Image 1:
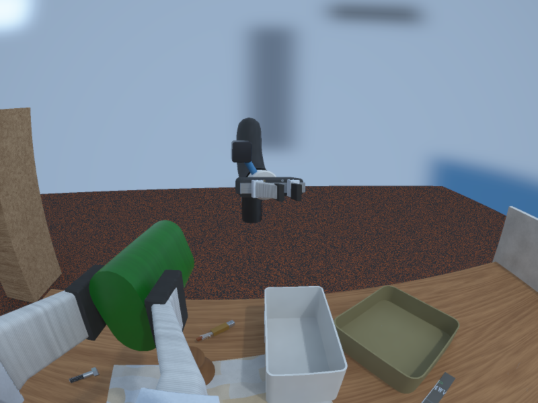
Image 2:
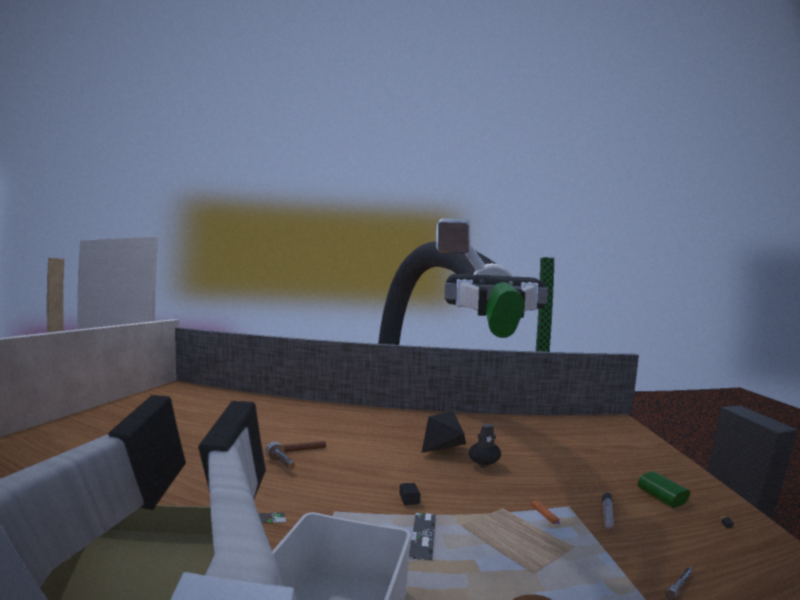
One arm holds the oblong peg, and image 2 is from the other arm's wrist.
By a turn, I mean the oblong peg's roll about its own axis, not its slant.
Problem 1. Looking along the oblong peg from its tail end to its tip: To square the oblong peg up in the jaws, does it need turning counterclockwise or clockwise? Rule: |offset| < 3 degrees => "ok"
Clockwise
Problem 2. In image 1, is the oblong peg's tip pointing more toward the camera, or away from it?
Away
